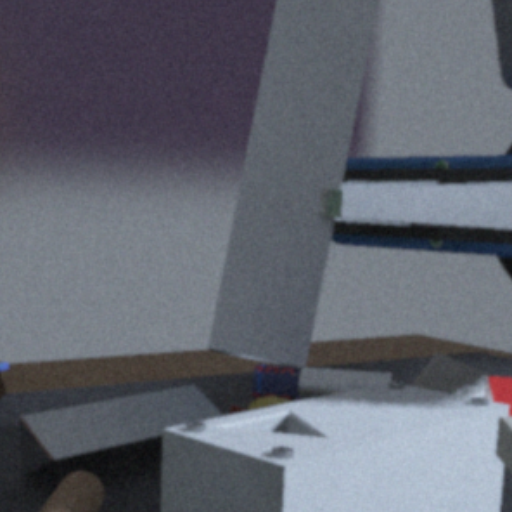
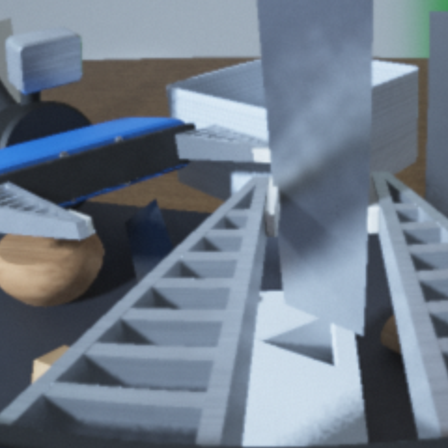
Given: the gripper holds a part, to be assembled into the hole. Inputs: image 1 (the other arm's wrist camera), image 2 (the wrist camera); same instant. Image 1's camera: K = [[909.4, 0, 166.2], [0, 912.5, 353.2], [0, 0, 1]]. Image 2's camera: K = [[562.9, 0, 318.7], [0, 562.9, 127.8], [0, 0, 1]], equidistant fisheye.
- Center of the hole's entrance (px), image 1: (277, 424)
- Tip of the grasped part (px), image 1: (261, 361)
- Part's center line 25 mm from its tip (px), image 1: (281, 261)
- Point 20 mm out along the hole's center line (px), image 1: (280, 342)
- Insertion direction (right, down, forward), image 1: [-0.02, 0.98, 0.17]
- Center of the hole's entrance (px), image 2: (308, 337)
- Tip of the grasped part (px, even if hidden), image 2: (334, 303)
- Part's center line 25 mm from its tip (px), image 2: (334, 240)
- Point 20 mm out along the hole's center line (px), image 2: (305, 283)
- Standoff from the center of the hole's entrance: 1.41 cm
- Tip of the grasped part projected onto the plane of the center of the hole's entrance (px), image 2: (335, 341)
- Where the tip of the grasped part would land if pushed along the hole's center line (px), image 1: (259, 416)
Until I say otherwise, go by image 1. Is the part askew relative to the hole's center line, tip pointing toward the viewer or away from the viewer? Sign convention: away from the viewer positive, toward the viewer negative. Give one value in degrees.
-10
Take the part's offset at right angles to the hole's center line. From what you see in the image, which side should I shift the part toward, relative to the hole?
The right
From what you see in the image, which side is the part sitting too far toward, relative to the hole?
The left
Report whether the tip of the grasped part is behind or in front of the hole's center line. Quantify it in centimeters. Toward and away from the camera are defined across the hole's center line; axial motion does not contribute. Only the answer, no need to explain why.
0.69 cm behind
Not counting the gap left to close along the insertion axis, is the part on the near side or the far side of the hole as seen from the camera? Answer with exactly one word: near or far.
far
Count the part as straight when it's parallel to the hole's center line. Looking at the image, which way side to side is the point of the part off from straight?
Left
